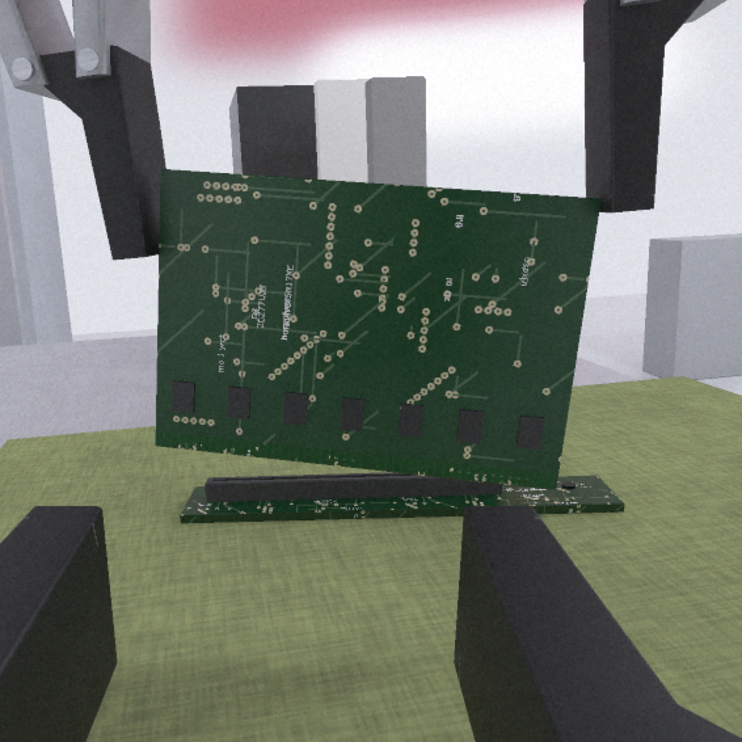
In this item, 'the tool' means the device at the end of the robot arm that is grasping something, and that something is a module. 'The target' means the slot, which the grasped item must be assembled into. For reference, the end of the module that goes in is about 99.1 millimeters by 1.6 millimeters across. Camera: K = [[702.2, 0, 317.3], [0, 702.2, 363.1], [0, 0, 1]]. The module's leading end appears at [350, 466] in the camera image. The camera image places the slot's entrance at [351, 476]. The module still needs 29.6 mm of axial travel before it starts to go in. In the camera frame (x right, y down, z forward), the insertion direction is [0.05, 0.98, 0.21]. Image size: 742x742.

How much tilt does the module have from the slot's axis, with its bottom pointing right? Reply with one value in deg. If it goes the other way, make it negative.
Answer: -7

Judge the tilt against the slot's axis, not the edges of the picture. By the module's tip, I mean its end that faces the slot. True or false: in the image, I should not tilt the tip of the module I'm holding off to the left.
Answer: True

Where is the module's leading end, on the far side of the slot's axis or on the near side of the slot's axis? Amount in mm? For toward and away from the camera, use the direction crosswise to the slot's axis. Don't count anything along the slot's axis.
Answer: 68.6 mm to the near side

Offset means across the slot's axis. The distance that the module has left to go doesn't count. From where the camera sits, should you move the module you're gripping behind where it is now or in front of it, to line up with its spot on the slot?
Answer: Behind

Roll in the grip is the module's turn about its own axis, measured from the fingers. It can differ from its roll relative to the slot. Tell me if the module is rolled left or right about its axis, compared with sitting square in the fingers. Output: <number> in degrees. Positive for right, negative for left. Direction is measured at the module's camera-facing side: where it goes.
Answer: 0

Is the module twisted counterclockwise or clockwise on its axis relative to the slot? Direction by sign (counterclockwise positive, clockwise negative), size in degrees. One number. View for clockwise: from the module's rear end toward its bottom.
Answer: -5
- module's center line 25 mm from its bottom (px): [358, 368]
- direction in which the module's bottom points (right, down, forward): [-0.07, 0.97, 0.22]
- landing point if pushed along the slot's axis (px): [354, 575]
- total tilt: 7 deg
